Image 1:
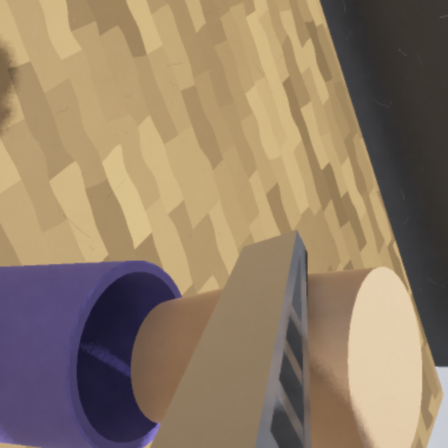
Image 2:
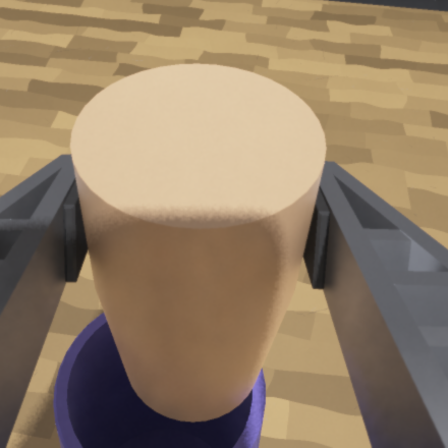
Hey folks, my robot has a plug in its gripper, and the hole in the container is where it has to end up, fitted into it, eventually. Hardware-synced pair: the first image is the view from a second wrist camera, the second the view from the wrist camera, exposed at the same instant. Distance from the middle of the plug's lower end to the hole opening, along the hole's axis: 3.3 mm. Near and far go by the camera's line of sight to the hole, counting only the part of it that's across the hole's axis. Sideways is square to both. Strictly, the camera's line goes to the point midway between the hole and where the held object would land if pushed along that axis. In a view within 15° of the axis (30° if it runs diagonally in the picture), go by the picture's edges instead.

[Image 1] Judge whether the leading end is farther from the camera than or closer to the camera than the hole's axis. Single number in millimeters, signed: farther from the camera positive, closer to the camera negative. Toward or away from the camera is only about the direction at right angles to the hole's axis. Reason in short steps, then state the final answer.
Image 1: leading end at (169, 360), hole at (135, 353)
Image 2: leading end at (192, 354), hole at (160, 383)
Let g be the gap along the axis, d the offset away from image 1's camera, and s the offset downward in image 1
s ≈ 0.9 mm
In image 1 it looks 6.3 mm out along the axis: 0.74 g + 0.67 d = 6.3
In image 2 it looks 5.2 mm across the axis (right is positive): 0.81 d + 0.59 s = 5.2
Solving: g = 3.3 mm, d = 5.8 mm
=> 5.8
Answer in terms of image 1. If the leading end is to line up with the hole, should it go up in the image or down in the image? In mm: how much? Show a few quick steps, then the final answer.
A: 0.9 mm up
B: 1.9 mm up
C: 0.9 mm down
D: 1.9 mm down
Leading end at (169, 360), hole at (135, 353)
Gap along the axis ≈ 3.3 mm
Pushed straight in, it lands at (155, 359)
Its miss has a component of 5.4 px down in the image
Scale that way ≈ 5.87 px/mm
Offset = 5.4 / 5.87 = 0.9 mm
=> A
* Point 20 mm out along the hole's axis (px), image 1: (223, 356)
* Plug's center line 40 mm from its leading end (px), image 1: (361, 362)
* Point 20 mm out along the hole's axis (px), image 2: (158, 306)
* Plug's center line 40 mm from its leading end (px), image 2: (197, 163)
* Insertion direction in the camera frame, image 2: [-0.02, 0.81, 0.59]
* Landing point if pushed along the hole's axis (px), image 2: (192, 365)
